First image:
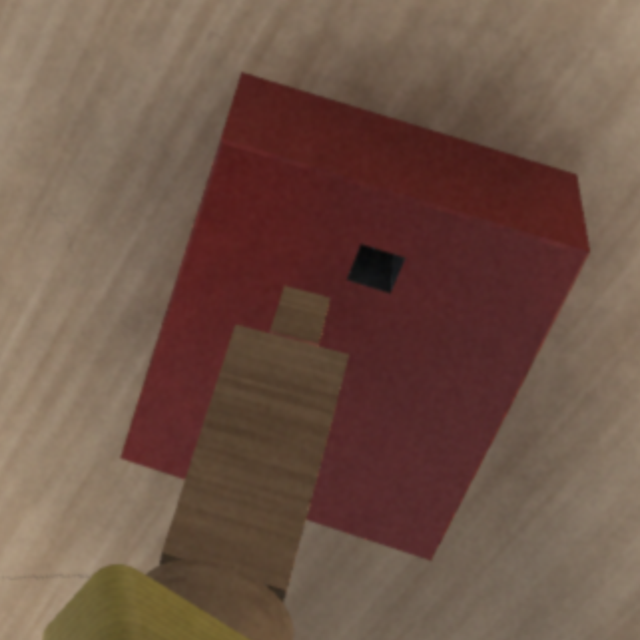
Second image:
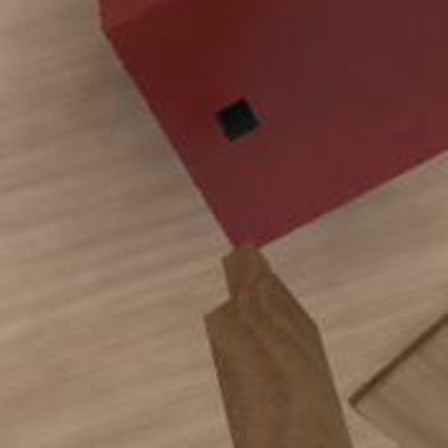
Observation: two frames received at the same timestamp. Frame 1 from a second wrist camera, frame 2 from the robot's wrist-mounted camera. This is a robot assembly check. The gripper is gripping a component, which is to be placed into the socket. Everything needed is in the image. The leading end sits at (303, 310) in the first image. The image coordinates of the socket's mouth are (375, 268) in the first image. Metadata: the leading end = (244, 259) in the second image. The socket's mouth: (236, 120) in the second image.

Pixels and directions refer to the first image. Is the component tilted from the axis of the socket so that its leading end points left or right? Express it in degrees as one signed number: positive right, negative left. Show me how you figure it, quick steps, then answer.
Leading end at (303, 310)
30 mm back along its center line: (230, 558)
If it were straight, that would be at (260, 583)
The difference has a component of 31.9 px left
At about 16.21 px/mm, that's 31.9 / 16.21 = 2.0 mm
Its rear end leans asin(2.0 / 30) = 4° that way, so its leading end points right
=> 4

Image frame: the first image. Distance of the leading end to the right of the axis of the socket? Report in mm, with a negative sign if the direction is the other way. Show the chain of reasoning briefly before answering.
Leading end at (303, 310), socket at (375, 268)
Gap along the axis ≈ 18.2 mm
Pushed straight in, it lands at (320, 198)
Its miss has a component of 62.7 px left
Scale that way ≈ 10.86 px/mm
Offset = 62.7 / 10.86 = 5.8 mm
=> -5.8

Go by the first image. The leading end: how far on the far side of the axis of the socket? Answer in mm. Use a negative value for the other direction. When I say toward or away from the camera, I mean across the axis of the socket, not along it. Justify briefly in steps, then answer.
The first image: leading end at (303, 310), socket at (375, 268)
The second image: leading end at (244, 259), socket at (236, 120)
Let g be the gap along the axis, d the offset away from the first image's camera, and s the offset to the right in the first image
s ≈ -5.8 mm
In the first image it looks 3.9 mm out along the axis: 0.55 g + 0.84 d + 0.03 s = 3.9
In the second image it looks -4.6 mm across the axis (right is positive): 0.94 d - 0.34 s = -4.6
Solving: g = 18.1 mm, d = -7.0 mm
=> -7.0

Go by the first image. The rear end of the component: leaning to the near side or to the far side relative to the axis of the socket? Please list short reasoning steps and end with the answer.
Leading end at (303, 310)
30 mm back along its center line: (230, 558)
If it were straight, that would be at (260, 583)
The difference has a component of 19.0 px to the near side
At about 11.6 px/mm, that's 19.0 / 11.6 = 1.6 mm
Its rear end leans asin(1.6 / 30) = 3° that way, so its leading end points to the far side
=> Near side

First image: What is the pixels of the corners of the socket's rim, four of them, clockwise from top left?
(361, 244), (405, 257), (390, 293), (346, 279)

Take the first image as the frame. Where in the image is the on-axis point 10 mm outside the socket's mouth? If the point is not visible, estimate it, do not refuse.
(370, 330)

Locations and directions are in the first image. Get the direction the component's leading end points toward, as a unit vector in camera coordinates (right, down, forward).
[0.28, -0.43, 0.86]

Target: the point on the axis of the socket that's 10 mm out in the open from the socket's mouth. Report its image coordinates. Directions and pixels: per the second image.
(249, 153)

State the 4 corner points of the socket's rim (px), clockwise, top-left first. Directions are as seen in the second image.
(212, 114), (244, 97), (260, 126), (229, 142)

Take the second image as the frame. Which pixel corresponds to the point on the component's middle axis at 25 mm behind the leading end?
(287, 421)

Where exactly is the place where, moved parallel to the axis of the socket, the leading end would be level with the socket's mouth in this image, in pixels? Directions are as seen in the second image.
(222, 187)

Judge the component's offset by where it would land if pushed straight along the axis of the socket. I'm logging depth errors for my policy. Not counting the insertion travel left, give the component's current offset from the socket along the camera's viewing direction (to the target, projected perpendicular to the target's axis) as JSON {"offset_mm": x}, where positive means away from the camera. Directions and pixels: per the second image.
{"offset_mm": 8.0}

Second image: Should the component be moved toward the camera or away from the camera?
toward the camera

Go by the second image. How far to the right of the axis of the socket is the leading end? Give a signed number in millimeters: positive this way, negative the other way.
-4.3
